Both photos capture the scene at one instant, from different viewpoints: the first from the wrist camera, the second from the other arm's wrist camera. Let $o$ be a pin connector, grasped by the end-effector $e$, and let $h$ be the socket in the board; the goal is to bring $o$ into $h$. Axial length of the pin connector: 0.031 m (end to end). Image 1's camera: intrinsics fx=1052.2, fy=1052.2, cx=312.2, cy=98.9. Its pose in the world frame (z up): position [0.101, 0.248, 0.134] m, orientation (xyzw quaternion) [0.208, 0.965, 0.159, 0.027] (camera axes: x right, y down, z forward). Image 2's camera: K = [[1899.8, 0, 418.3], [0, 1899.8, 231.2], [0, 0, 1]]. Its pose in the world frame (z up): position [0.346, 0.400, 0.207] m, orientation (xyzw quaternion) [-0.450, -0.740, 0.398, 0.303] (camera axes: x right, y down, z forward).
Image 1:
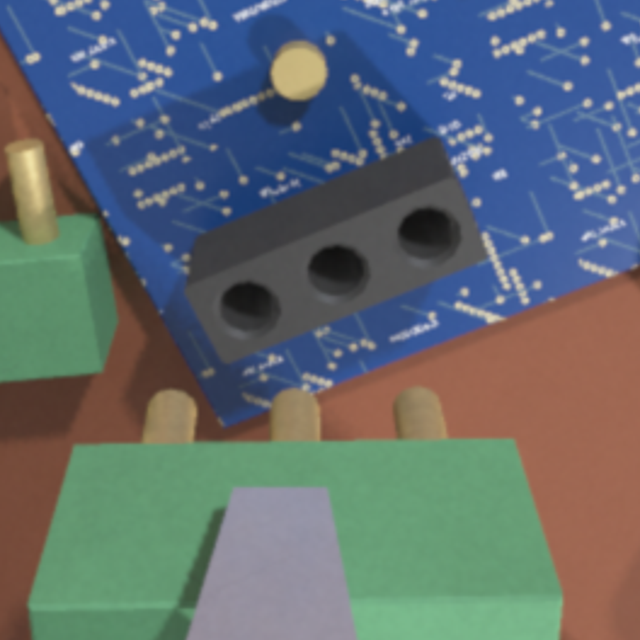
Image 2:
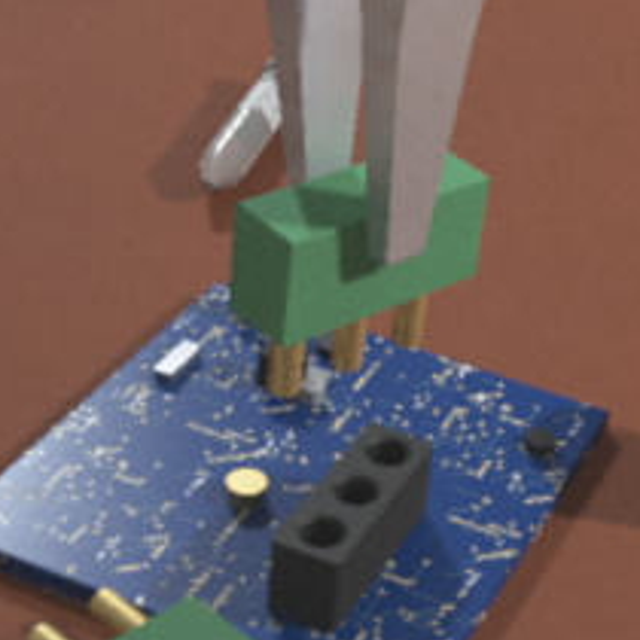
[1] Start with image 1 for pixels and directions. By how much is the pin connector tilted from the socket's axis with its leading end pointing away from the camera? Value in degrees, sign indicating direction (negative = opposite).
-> -1
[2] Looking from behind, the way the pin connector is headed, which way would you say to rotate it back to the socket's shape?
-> Counterclockwise.
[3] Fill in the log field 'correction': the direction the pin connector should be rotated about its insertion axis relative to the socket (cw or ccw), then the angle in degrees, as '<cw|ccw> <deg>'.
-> ccw 24
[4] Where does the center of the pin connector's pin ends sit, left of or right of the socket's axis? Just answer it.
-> left
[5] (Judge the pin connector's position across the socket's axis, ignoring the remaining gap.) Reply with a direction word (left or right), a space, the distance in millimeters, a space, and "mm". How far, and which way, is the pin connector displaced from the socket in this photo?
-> left 5.0 mm
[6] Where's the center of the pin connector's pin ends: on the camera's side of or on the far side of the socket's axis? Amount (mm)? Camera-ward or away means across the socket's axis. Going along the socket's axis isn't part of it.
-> far side, 0.5 mm
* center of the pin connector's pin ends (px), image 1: (294, 408)
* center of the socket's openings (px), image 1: (335, 273)
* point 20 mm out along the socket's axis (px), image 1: (342, 364)
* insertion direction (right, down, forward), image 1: [-0.01, -0.32, 0.95]
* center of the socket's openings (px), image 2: (355, 489)
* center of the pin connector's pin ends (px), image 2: (346, 363)
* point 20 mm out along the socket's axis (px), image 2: (365, 387)
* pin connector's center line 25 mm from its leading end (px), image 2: (362, 222)
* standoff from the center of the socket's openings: 26.6 mm
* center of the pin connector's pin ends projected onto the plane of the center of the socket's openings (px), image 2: (334, 502)
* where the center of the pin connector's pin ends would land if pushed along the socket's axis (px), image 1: (295, 278)
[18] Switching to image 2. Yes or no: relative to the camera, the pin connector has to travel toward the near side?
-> No
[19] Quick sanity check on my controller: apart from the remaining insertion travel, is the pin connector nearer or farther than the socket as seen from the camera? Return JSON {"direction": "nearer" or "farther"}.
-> {"direction": "nearer"}
